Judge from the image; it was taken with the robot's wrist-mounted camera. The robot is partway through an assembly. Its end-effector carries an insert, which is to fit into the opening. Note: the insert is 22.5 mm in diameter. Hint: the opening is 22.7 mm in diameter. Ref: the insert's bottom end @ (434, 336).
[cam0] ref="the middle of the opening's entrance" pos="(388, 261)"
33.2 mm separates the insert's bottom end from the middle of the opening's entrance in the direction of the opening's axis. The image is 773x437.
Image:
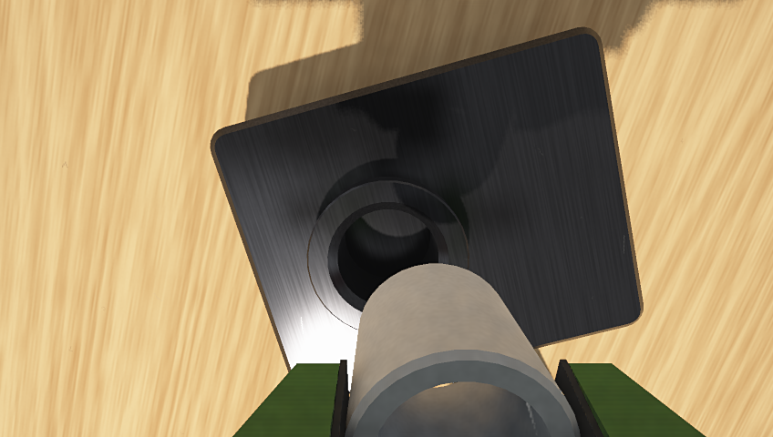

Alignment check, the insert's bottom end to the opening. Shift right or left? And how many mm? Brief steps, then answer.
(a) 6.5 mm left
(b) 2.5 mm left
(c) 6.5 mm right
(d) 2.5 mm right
Leading end at (434, 336), opening at (388, 261)
Gap along the axis ≈ 33.2 mm
Pushed straight in, it lands at (418, 265)
Its miss has a component of 29.6 px right
Scale that way ≈ 4.55 px/mm
Offset = 29.6 / 4.55 = 6.5 mm
Answer: a

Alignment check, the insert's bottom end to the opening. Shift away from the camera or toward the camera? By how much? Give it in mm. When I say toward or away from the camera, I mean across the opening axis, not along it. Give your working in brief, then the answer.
Leading end at (434, 336), opening at (388, 261)
Gap along the axis ≈ 33.2 mm
Pushed straight in, it lands at (418, 265)
Its miss has a component of 7.0 px away from the camera
Scale that way ≈ 4.33 px/mm
Offset = 7.0 / 4.33 = 1.6 mm
Answer: toward, 1.6 mm

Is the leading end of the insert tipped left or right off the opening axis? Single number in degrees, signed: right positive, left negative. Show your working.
Leading end at (434, 336)
20 mm back along its center line: (454, 426)
If it were straight, that would be at (454, 426)
The difference has a component of 0.3 px right
At about 9.65 px/mm, that's 0.3 / 9.65 = 0.0 mm
Its back end leans asin(0.0 / 20) = 0° that way
Answer: 0

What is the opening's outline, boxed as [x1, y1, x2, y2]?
[336, 211, 439, 309]

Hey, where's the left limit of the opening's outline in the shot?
(337, 267)

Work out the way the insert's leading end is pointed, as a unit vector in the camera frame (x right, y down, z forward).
[0.00, -0.21, 0.98]
